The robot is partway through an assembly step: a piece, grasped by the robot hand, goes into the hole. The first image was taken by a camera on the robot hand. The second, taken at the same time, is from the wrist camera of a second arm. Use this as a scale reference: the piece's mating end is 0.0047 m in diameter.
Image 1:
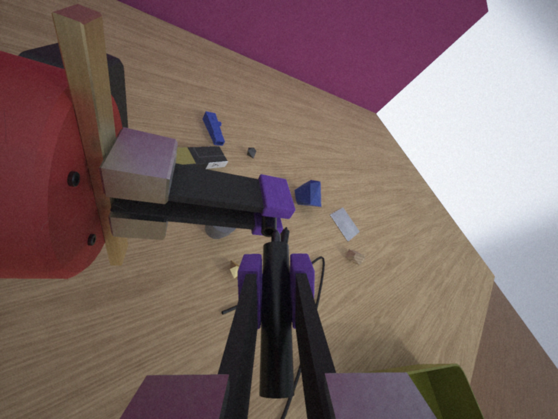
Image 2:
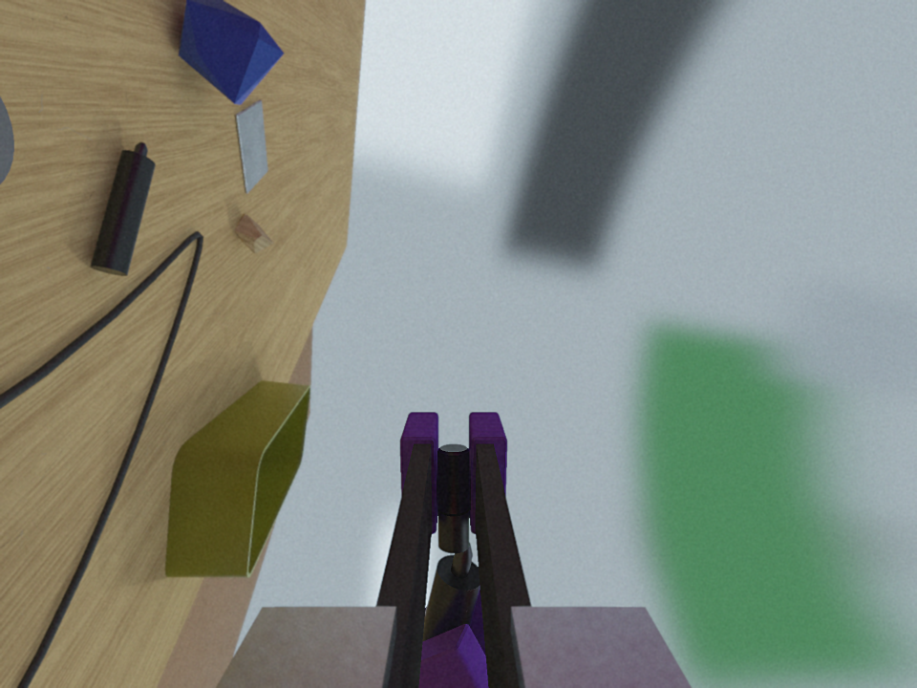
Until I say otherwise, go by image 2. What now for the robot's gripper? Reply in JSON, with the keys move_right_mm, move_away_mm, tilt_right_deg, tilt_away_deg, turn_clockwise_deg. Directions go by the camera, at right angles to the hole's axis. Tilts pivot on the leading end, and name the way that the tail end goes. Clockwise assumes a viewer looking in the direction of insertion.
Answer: {"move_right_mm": -3.3, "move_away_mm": -2.5, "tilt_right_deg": 13, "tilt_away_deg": -5, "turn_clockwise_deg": 0}
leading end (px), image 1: [275, 231]
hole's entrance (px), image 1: [268, 232]
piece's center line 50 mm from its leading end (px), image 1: [276, 353]
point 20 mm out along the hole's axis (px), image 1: [268, 268]
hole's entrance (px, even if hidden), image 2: [453, 544]
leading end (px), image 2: [466, 543]
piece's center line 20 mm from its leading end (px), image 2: [448, 613]
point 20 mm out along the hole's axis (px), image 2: [453, 624]
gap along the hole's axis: 1 mm
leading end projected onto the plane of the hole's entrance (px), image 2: [466, 538]
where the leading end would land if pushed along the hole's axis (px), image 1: [275, 229]
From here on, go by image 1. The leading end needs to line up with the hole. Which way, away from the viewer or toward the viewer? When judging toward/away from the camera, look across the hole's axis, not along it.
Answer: away
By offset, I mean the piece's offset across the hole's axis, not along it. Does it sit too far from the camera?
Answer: No.
